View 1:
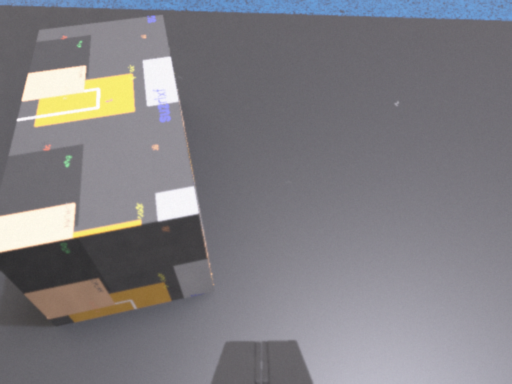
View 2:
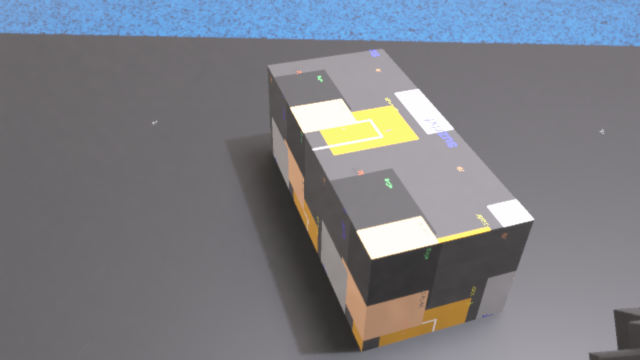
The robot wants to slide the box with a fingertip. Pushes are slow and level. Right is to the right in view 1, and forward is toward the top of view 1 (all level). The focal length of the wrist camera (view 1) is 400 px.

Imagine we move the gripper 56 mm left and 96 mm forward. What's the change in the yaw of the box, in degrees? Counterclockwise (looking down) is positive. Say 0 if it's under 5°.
0

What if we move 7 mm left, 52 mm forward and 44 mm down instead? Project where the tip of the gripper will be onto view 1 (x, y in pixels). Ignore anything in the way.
(247, 288)

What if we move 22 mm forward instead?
(260, 307)

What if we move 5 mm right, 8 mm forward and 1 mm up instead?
(276, 346)

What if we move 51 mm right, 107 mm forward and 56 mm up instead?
(392, 29)

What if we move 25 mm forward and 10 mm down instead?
(261, 311)

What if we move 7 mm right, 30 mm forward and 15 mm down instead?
(280, 304)
